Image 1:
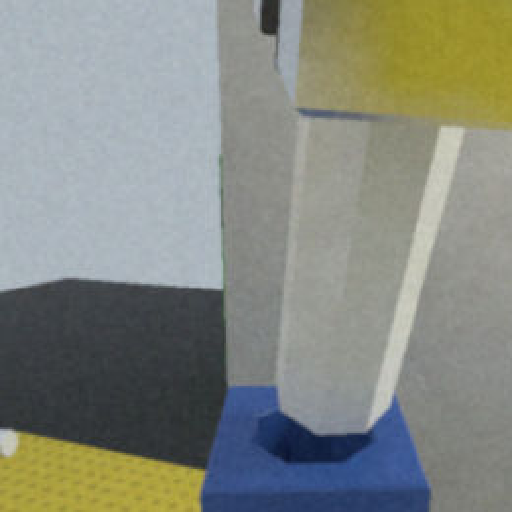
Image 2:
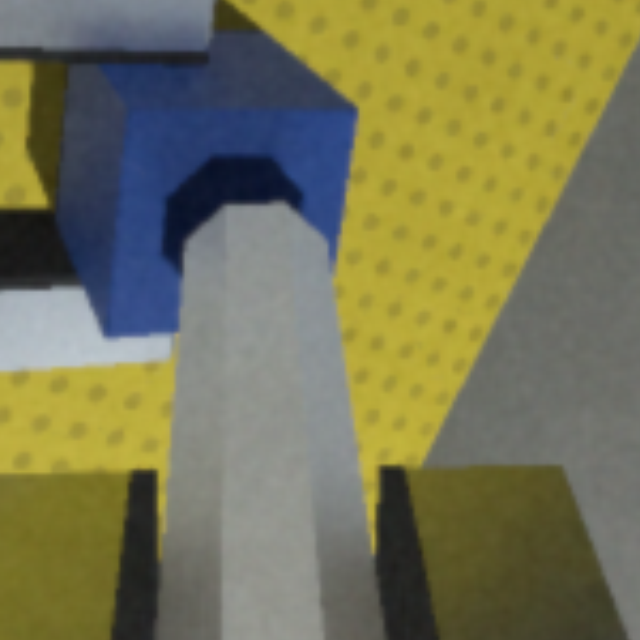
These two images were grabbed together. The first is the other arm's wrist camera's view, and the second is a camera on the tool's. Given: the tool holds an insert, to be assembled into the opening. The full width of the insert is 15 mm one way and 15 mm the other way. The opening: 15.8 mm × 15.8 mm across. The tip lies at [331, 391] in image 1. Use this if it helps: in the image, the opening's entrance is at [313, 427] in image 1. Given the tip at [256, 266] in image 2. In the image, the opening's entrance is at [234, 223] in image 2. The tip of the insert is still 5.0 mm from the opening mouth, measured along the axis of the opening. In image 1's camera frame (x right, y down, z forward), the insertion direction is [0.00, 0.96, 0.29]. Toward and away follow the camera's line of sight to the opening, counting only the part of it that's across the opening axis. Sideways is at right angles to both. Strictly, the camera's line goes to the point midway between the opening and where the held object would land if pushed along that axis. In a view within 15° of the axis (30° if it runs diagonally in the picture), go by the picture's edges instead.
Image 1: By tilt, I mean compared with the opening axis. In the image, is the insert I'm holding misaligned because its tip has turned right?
No
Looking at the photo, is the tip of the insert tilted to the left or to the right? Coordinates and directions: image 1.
To the left.
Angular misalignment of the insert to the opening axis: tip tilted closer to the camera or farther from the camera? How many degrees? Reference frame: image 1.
farther, 18°
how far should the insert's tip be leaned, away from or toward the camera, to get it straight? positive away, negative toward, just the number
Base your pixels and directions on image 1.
-18°
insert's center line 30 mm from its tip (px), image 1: [367, 188]
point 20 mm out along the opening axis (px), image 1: [313, 289]
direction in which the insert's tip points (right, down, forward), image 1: [-0.11, 0.82, 0.56]
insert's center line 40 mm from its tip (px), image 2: [266, 563]
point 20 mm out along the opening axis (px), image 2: [302, 316]
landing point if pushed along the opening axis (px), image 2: [240, 244]
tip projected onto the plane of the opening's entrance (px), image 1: [331, 423]
